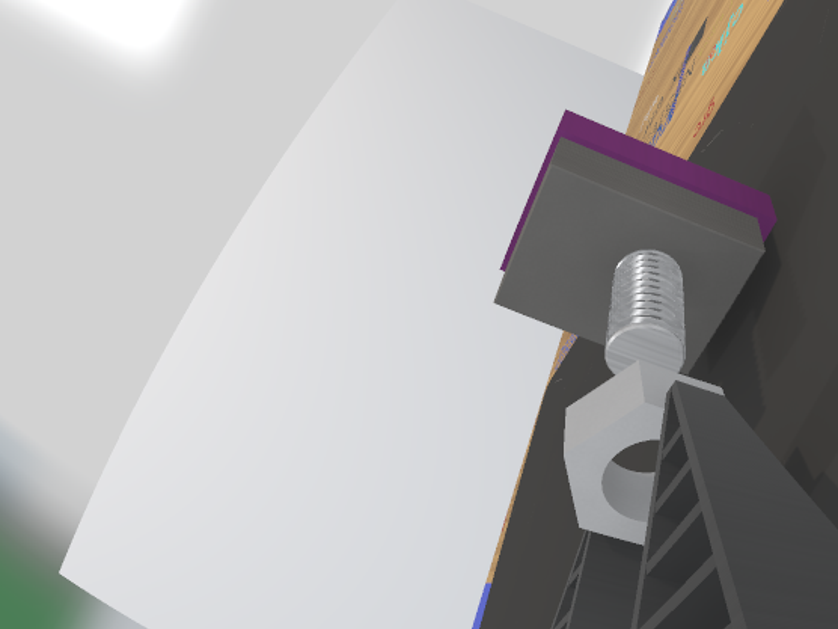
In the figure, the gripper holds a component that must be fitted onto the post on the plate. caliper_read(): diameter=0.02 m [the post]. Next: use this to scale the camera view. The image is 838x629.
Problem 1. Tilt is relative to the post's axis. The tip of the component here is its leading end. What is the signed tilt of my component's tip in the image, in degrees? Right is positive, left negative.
-5°
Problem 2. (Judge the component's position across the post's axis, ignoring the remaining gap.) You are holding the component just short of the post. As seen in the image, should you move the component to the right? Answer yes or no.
No
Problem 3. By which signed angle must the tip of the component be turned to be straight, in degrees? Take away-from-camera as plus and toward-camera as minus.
-12°
